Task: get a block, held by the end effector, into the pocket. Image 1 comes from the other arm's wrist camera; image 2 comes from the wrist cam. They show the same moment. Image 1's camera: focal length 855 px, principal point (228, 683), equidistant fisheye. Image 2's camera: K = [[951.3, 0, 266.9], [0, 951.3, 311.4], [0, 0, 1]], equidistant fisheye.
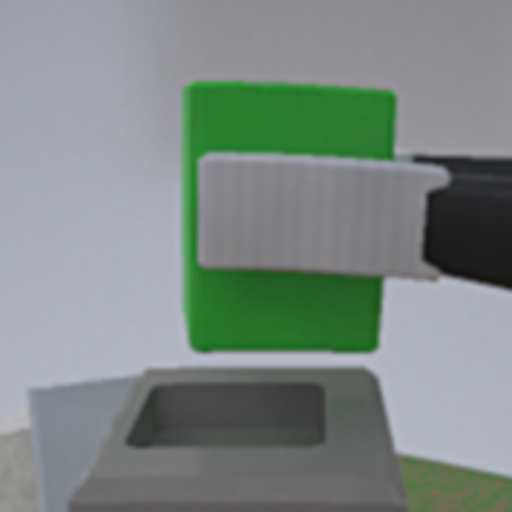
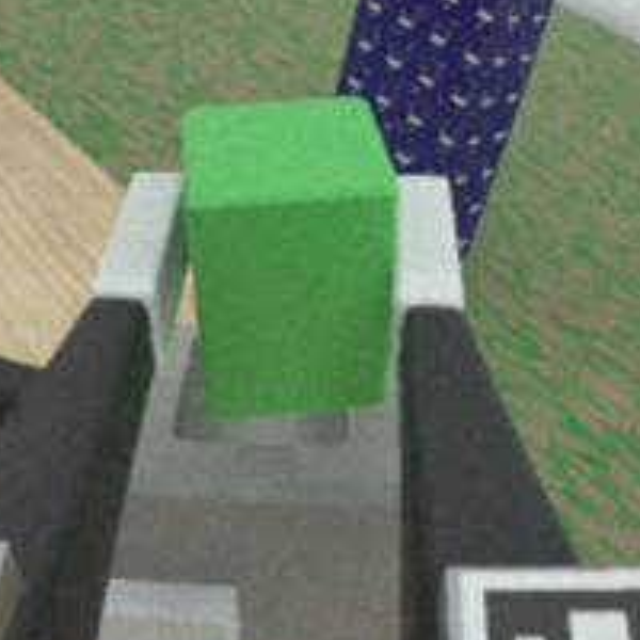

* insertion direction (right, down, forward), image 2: [0.02, 0.81, 0.59]
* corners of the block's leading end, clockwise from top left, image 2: (205, 311), (356, 299), (383, 404), (211, 420)
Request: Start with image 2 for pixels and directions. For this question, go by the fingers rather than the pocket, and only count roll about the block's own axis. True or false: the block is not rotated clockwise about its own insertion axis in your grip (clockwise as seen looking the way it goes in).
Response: True
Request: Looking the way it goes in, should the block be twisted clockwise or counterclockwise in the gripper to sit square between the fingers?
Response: It should be twisted clockwise in the gripper.
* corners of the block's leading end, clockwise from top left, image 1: (186, 309), (339, 310), (375, 354), (194, 353)
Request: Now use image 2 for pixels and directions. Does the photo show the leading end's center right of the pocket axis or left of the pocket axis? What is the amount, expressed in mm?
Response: 4 mm right
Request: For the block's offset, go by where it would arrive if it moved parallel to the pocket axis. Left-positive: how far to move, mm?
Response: 4 mm
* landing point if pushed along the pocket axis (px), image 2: (289, 412)
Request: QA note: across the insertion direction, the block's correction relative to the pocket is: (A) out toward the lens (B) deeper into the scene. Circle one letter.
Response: B
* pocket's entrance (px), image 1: (231, 411)
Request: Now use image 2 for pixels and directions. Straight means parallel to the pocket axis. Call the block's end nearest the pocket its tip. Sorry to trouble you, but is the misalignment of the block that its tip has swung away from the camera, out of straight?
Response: Yes
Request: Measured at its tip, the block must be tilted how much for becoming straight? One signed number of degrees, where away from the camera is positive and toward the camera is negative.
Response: -3°
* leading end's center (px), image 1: (273, 328)
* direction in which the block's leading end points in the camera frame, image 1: [-0.01, 0.78, 0.63]
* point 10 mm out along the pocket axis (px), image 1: (228, 343)
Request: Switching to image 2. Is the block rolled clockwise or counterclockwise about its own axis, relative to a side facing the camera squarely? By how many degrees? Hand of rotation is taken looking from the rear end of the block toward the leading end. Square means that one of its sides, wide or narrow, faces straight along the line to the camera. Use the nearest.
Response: 5 degrees counterclockwise
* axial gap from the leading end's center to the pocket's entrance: 11 mm
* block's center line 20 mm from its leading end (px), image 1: (278, 189)
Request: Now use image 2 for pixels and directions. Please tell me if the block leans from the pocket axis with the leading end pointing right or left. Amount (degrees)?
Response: 1 degree right
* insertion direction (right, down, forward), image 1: [0.04, 0.78, 0.62]
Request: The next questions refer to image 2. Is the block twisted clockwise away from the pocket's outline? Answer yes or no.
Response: No
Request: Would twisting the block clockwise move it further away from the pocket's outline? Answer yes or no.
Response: No
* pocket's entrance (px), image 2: (265, 385)
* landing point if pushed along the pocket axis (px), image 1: (275, 401)
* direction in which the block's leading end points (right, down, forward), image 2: [0.03, 0.78, 0.63]
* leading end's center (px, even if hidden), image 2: (289, 355)
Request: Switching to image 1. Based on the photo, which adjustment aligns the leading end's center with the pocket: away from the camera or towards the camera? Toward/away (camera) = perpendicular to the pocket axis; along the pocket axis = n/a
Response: towards
